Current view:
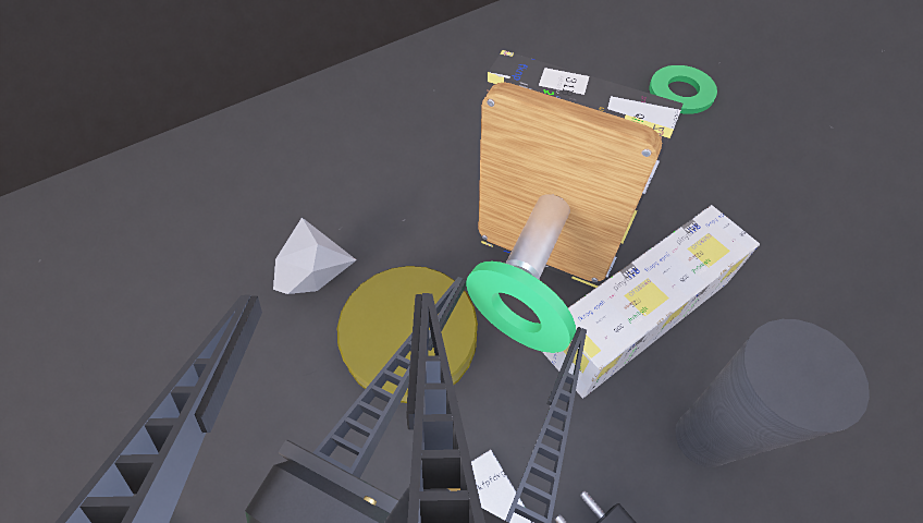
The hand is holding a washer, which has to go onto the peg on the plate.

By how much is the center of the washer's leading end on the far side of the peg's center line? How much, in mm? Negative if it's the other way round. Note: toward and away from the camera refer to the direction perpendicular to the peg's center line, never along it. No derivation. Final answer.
-15.5
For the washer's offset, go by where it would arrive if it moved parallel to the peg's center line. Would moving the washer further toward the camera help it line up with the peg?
No
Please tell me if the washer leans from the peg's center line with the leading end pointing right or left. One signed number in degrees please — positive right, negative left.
9
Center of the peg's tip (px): (520, 274)
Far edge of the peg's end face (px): (517, 280)
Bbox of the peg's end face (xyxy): [507, 265, 534, 283]
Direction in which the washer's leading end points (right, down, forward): [0.57, -0.69, 0.44]
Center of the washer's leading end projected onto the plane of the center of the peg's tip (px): (540, 266)
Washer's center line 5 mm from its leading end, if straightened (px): (518, 312)
